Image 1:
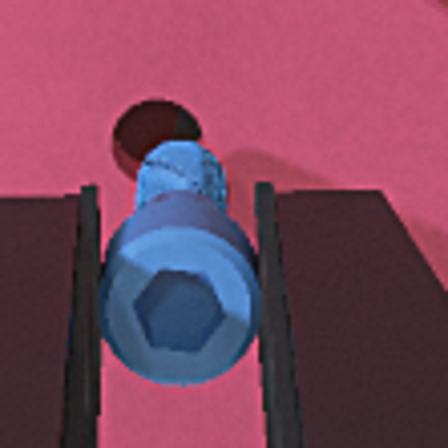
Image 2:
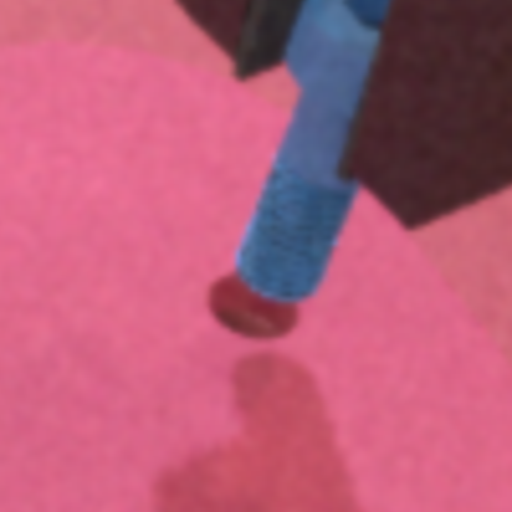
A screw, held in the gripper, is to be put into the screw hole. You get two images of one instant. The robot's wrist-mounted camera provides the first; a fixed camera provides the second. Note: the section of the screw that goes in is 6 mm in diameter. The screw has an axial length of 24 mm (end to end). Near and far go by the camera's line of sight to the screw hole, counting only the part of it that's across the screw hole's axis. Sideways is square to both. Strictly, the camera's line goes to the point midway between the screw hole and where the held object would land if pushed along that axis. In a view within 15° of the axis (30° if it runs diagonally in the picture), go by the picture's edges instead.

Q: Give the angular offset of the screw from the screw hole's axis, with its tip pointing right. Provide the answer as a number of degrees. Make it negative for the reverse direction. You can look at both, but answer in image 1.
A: 1
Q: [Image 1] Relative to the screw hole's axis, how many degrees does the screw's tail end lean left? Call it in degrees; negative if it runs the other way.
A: 1
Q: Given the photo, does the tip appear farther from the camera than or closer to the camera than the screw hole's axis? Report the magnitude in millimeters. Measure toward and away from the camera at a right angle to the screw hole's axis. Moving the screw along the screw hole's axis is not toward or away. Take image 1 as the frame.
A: 0.8 mm farther
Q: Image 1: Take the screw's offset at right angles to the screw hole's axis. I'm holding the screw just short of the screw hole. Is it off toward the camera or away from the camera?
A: It's off away from the camera.
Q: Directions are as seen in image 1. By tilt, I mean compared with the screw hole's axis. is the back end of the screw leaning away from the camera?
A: no
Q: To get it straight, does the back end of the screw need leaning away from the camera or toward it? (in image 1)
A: Away from the camera
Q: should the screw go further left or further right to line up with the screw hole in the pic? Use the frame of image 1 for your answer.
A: further left
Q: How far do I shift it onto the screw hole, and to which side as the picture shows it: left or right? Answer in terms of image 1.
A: 1.6 mm to the left
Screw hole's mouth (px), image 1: (157, 143)
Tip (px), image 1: (182, 183)
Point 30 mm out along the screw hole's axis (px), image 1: (155, 345)
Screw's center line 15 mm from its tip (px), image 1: (180, 259)
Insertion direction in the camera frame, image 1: [0.01, -0.20, 0.98]
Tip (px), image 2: (276, 274)
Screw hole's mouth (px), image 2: (253, 305)
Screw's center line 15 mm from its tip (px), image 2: (342, 107)
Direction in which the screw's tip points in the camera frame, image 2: [-0.13, 0.77, 0.62]
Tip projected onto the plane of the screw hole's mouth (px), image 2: (259, 325)
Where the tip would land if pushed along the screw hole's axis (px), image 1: (181, 154)
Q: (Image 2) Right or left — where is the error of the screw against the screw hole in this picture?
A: Right
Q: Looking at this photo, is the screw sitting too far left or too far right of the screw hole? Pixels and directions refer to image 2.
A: It's sitting too far right.
